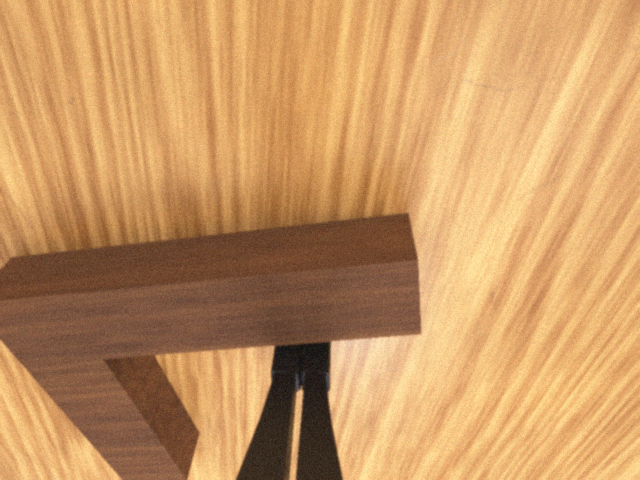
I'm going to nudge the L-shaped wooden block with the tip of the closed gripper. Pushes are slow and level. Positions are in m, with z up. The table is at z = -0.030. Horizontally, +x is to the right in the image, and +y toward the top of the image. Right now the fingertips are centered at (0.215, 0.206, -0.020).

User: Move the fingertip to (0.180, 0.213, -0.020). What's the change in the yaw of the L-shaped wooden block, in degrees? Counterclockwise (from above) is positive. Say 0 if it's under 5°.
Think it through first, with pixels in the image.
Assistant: The push goes from (304, 335) to (188, 315).
In the image, it goes mostly left.
The center of mass is at (169, 343).
The push's line passes above the center of mass.
Pushing left, above the center of mass, turns it counterclockwise.
Answer: 10
